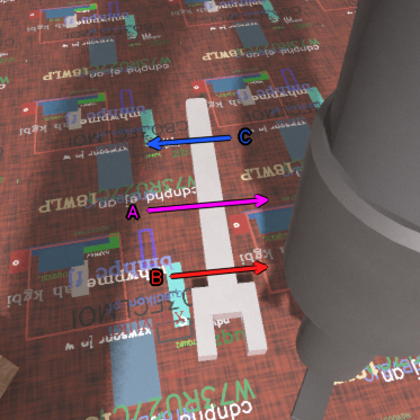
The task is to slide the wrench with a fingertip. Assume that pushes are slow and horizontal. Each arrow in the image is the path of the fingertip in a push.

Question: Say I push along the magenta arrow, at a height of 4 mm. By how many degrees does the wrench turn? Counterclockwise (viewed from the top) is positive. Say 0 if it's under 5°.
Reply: -32
